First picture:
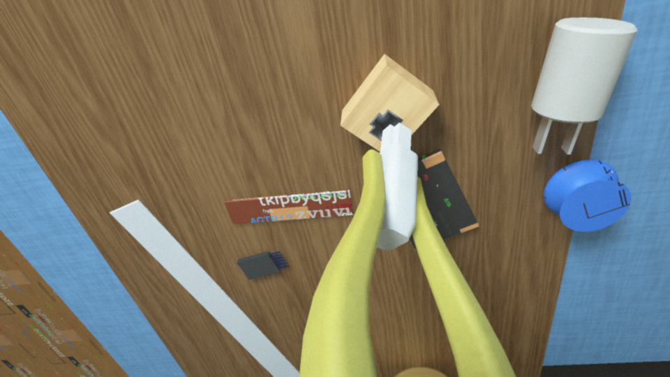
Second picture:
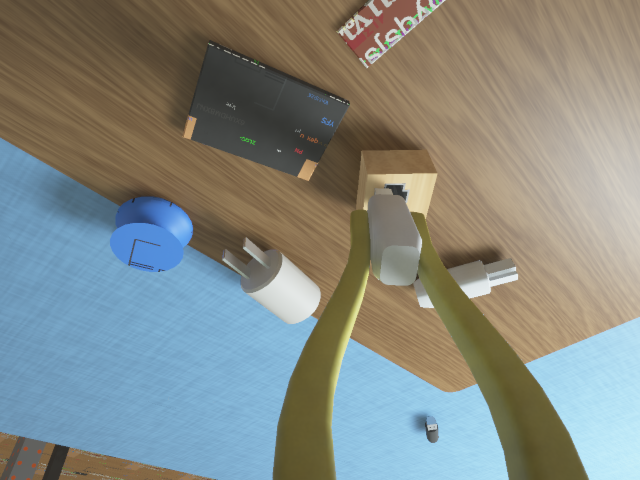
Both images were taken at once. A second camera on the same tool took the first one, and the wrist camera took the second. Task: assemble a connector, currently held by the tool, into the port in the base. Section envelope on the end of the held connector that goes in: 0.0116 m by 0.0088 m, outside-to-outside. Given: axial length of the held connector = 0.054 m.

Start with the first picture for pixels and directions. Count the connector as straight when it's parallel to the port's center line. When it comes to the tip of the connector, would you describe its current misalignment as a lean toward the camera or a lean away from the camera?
Toward
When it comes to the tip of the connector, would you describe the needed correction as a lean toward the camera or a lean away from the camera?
Away
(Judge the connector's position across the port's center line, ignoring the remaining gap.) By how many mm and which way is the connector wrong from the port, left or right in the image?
4.1 mm right
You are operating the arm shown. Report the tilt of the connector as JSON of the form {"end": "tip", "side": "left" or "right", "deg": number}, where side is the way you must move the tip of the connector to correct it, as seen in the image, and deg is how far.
{"end": "tip", "side": "left", "deg": 9}
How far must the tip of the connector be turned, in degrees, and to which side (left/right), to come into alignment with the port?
9 degrees, left
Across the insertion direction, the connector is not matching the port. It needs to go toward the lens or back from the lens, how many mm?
Toward the lens, 3.2 mm.
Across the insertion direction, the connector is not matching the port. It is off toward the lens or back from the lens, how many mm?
Back from the lens, 3.2 mm.
